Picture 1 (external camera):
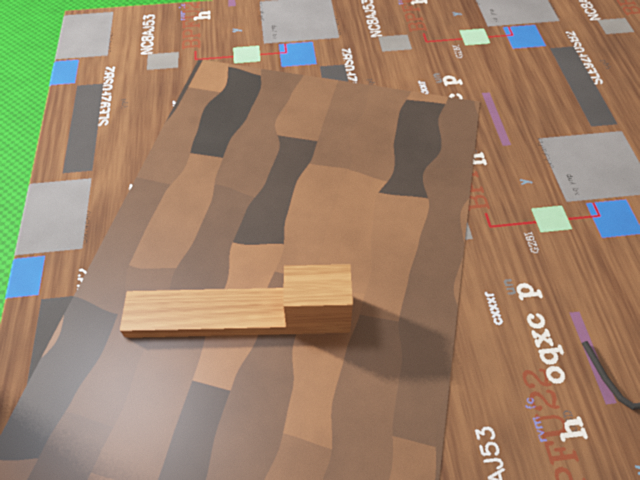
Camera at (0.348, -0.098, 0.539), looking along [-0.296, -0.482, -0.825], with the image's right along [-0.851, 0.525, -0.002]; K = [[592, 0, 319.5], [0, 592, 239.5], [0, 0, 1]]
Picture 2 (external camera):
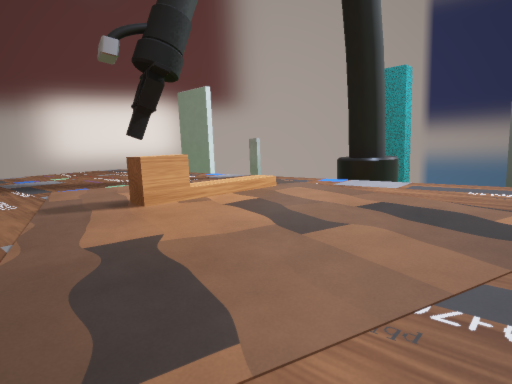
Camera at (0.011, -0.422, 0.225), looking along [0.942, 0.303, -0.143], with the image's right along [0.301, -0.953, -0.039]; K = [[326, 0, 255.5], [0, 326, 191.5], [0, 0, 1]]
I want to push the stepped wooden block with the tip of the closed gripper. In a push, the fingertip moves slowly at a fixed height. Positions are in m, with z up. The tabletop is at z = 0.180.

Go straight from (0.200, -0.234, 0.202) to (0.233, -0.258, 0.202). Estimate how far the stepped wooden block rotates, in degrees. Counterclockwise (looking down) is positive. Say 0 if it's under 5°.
0
